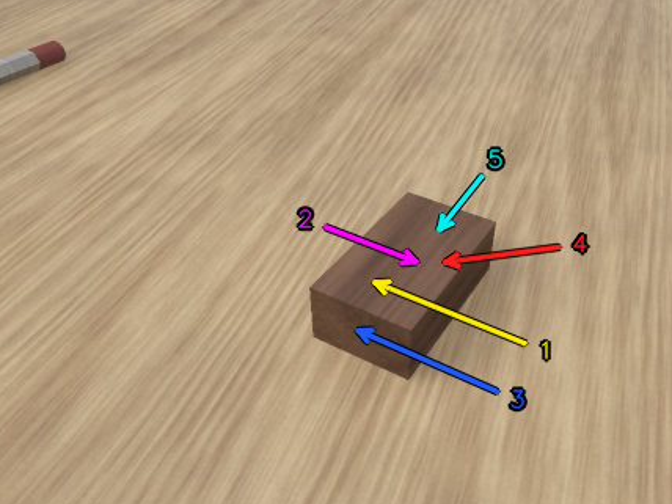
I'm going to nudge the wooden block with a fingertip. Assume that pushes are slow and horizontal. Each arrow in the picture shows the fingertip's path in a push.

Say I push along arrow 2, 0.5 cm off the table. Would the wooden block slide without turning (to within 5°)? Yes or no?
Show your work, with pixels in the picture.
The push goes from (325, 227) to (415, 261).
In the picture, it goes mostly right.
The center of mass is at (408, 277). Projected to the push's height, it's at (407, 287).
The push's line passes above the center of mass.
Pushing right, above the center of mass, turns it clockwise.
Answer: No
